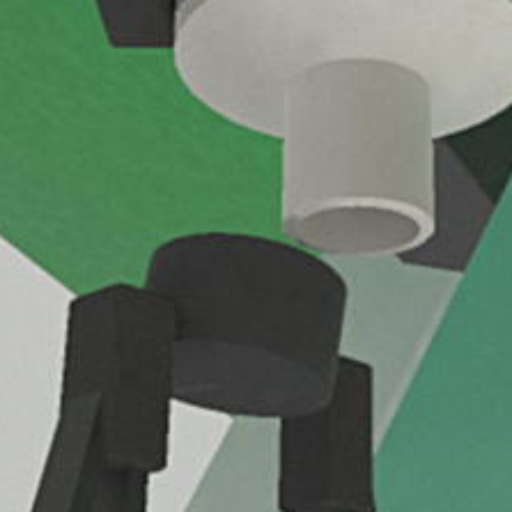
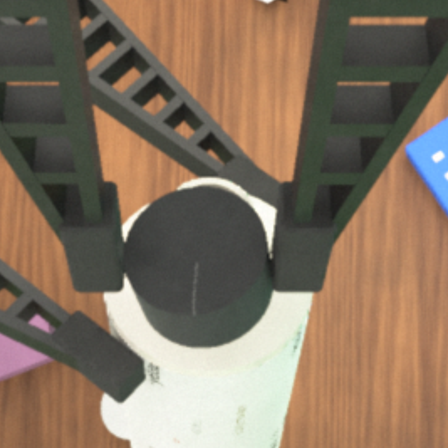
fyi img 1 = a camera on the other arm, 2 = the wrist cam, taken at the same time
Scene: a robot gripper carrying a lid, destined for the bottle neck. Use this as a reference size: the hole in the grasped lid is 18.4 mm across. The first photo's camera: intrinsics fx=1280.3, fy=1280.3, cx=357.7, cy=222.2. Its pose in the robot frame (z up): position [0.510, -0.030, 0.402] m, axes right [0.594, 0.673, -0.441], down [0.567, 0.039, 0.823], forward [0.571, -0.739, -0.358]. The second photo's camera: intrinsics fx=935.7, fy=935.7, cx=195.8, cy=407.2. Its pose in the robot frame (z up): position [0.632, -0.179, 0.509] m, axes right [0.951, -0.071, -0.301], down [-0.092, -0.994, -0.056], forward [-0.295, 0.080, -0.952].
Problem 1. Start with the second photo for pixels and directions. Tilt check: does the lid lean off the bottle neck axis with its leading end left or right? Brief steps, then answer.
Leading end at [205, 287]
10 mm back along its center line: [196, 257]
If it were straight, that would be at [206, 254]
The difference has a component of 9.5 px left
At about 6.33 px/mm, that's 9.5 / 6.33 = 1.5 mm
Its tail end leans asin(1.5 / 10) = 9° that way, so its leading end points right
=> Right

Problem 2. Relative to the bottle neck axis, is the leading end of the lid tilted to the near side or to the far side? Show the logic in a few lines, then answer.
Leading end at [205, 287]
10 mm back along its center line: [196, 257]
If it were straight, that would be at [206, 254]
The difference has a component of 2.4 px to the near side
At about 5.41 px/mm, that's 2.4 / 5.41 = 0.4 mm
Its tail end leans asin(0.4 / 10) = 2° that way, so its leading end points to the far side
=> Far side

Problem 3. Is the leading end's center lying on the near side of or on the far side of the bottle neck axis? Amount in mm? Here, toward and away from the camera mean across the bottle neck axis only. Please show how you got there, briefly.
The second photo: leading end at [205, 287], bottle neck at [209, 214]
The first photo: leading end at [249, 277], bottle neck at [358, 230]
Let g be the gap along the axis, d the offset away from the second photo's camera, and s the offset to the right in the second photo
s ≈ -0.4 mm
In the second photo it looks -11.9 mm out along the axis: 0.57 g + 0.82 d = -11.9
In the first photo it looks 5.4 mm out along the axis: 0.93 g - 0.24 d + 0.29 s = 5.4
Solving: g = 1.9 mm, d = -15.8 mm
=> 15.8 mm to the near side

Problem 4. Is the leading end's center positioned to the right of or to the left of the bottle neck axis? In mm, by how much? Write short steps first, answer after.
Leading end at [205, 287], bottle neck at [209, 214]
Gap along the axis ≈ 1.9 mm
Pushed straight on, it lands at [205, 292]
Its miss has a component of 2.2 px left
Scale that way ≈ 5.78 px/mm
Offset = 2.2 / 5.78 = 0.4 mm
=> 0.4 mm left
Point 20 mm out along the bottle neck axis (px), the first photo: [358, 412]
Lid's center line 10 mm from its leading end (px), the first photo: [233, 359]
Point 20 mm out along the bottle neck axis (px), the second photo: [211, 140]
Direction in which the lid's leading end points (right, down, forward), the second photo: [0.15, 0.35, 0.92]
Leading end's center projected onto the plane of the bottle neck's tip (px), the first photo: [249, 262]
